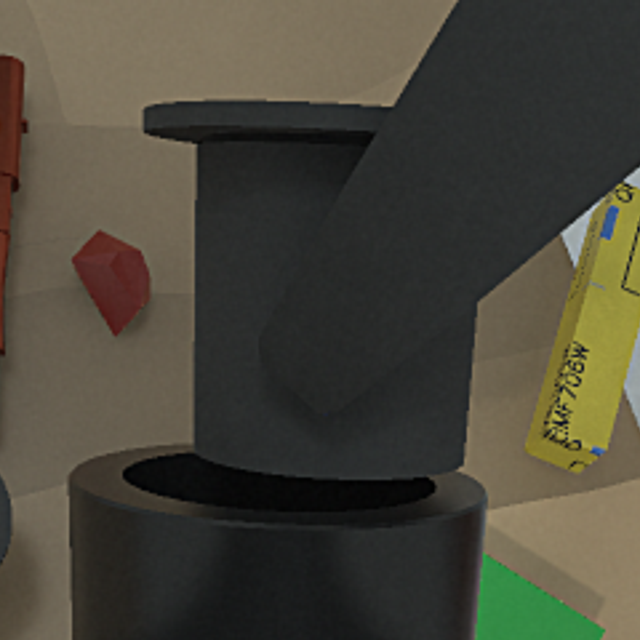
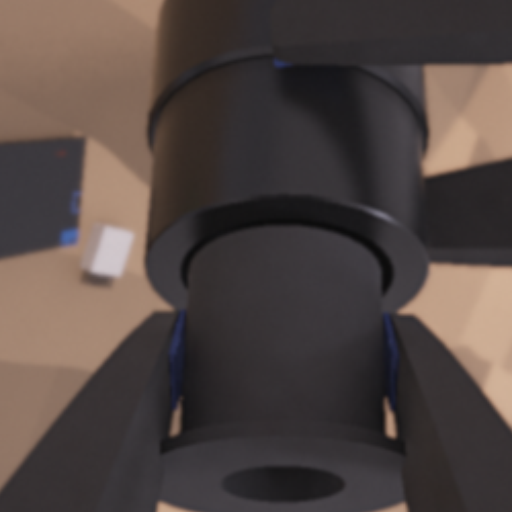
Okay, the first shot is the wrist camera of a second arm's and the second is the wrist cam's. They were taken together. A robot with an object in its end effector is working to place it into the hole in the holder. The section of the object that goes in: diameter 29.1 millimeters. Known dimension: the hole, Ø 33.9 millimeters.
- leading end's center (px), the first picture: x=329, y=452
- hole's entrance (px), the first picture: x=280, y=477
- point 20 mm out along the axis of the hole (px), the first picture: x=287, y=284
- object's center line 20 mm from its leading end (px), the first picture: x=338, y=257
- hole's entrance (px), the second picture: x=287, y=277
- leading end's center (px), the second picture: x=285, y=277
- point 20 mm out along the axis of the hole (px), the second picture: x=286, y=394
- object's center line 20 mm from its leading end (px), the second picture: x=284, y=399
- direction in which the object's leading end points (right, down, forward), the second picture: [-0.01, -0.89, 0.46]
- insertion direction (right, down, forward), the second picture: [-0.01, -0.89, 0.46]
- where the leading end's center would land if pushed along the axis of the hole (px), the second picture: x=285, y=261
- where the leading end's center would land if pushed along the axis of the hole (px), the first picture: x=327, y=479

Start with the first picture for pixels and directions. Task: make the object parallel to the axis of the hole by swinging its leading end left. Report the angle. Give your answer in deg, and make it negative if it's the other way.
0

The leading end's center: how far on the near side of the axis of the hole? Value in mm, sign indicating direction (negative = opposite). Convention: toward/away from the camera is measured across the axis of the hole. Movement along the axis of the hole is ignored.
0.2
